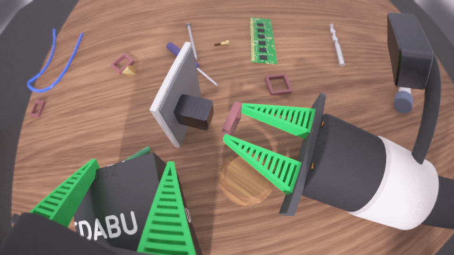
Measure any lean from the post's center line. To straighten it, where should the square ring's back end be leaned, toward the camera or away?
It should be leaned away from the camera.
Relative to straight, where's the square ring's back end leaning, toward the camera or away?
It's leaning toward the camera.
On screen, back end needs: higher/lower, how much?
Higher, 8°
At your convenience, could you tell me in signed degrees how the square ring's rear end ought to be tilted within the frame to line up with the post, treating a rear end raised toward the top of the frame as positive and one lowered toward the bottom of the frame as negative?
+8°
